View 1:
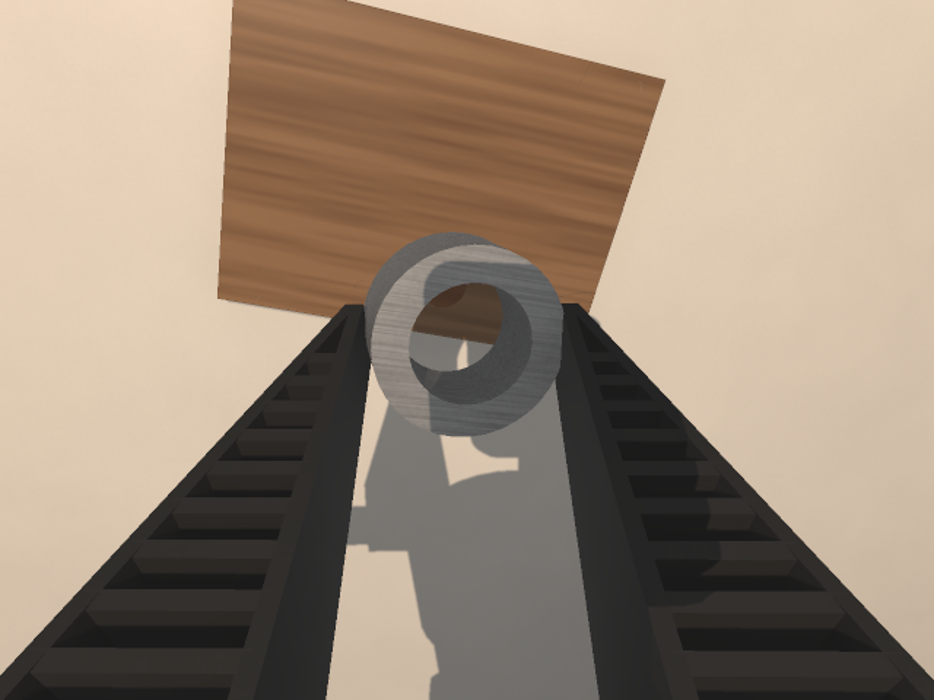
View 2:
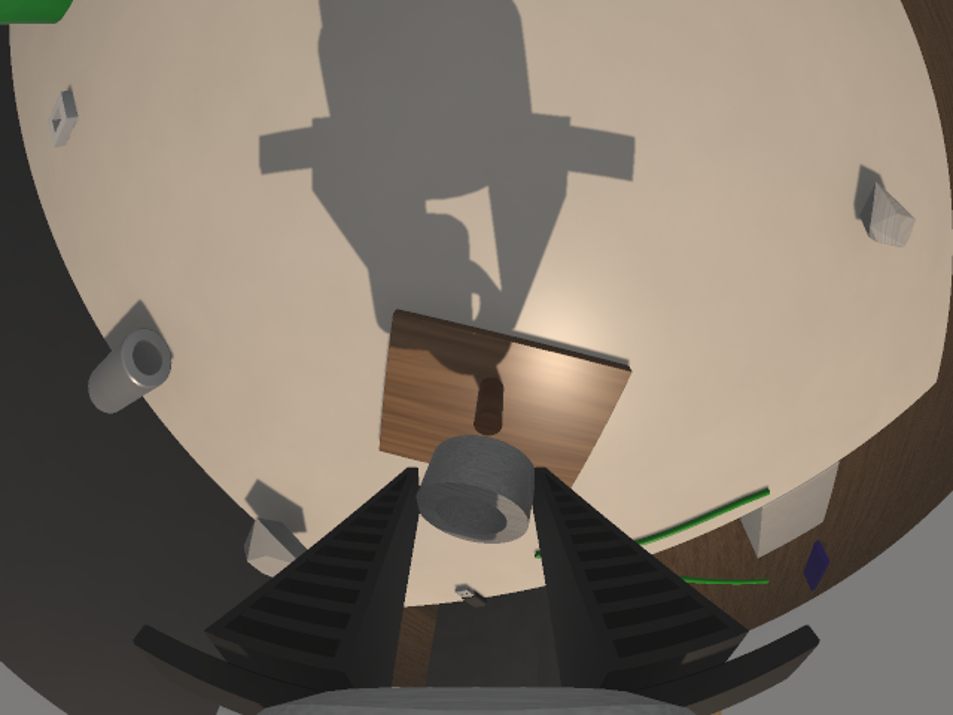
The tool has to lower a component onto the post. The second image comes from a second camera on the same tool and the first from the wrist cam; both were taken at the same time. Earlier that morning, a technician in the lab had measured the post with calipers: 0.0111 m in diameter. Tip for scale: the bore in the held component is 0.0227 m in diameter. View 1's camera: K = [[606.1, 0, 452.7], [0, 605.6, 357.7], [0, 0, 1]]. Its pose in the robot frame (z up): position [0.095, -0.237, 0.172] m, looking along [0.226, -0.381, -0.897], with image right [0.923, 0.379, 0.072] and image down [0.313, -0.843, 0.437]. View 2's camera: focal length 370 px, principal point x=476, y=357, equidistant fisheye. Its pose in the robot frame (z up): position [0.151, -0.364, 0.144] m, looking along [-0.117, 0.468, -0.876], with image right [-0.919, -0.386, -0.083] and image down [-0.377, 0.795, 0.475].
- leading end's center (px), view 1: x=449, y=319
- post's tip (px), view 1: x=443, y=285
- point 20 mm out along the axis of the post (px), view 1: x=448, y=316
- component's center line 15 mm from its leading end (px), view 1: x=467, y=339
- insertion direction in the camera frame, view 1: [-0.07, -0.44, 0.90]
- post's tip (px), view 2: x=487, y=424
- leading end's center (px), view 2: x=483, y=470
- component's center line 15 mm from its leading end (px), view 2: x=473, y=507
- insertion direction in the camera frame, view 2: [0.08, -0.47, 0.88]
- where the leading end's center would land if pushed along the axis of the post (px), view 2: x=487, y=426
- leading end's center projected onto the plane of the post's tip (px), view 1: x=443, y=282
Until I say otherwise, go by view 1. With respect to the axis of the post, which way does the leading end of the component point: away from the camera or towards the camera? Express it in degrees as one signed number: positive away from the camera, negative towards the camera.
+6
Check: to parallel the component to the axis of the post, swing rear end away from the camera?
yes
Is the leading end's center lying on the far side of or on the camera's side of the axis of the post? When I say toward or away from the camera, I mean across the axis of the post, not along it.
camera's side
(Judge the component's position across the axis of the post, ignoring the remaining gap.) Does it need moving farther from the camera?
Yes.
